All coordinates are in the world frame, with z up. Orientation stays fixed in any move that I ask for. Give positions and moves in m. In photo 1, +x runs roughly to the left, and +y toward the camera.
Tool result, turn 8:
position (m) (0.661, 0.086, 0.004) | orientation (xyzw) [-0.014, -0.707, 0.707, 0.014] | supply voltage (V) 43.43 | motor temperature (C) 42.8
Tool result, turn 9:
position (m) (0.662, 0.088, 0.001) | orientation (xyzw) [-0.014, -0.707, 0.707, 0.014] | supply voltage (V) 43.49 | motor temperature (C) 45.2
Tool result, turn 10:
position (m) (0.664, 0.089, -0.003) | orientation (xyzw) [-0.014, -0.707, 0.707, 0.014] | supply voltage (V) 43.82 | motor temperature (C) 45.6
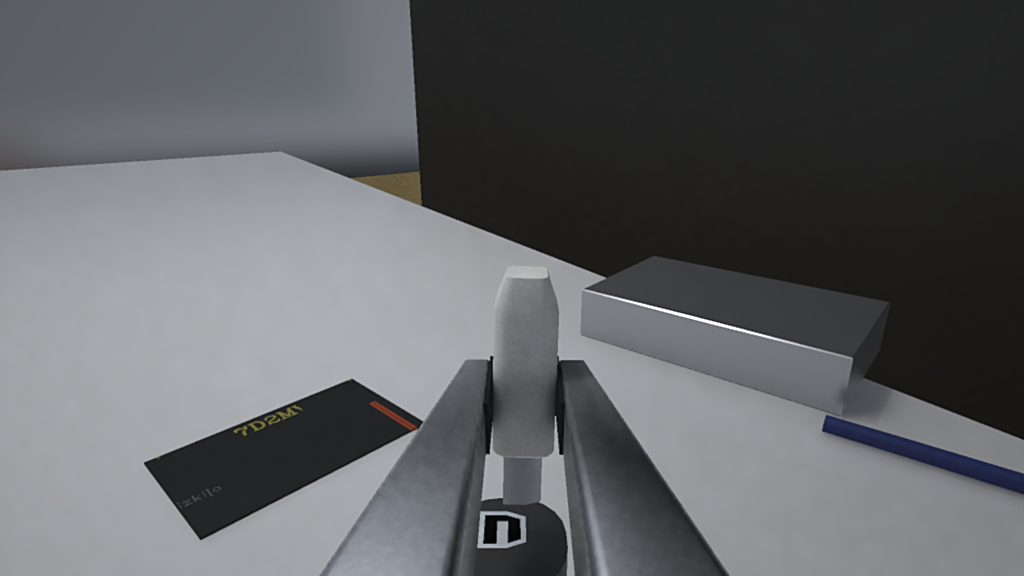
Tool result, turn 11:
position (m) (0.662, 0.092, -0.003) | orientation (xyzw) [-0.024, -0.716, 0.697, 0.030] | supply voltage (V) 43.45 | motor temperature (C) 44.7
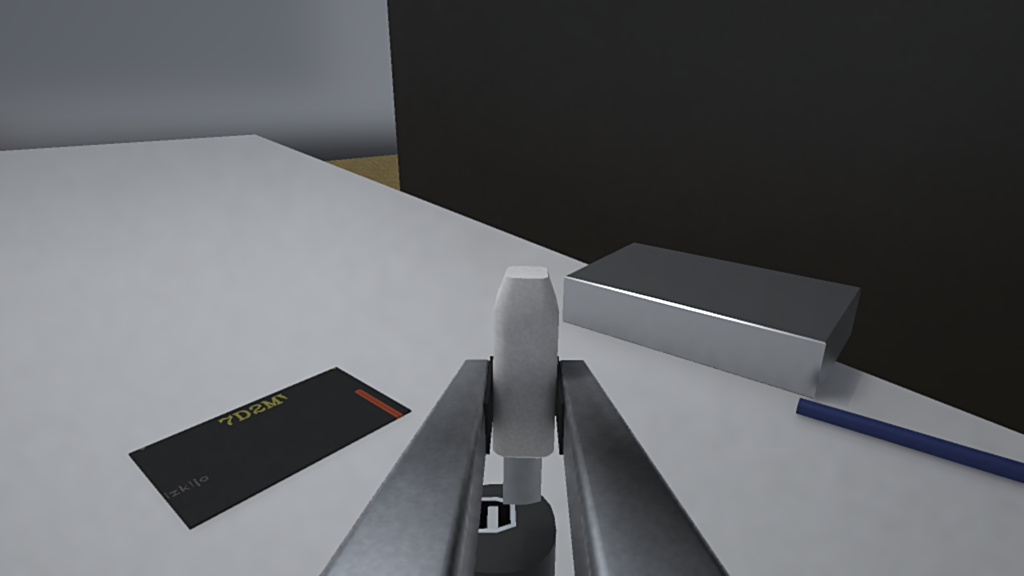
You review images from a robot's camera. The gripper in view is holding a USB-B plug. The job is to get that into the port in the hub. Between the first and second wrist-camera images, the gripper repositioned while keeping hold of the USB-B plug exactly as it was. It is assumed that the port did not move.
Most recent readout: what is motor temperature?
44.7 C

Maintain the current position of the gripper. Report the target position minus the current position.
(0.000, 0.000, 0.000)

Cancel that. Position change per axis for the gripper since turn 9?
(0.000, 0.004, -0.004)
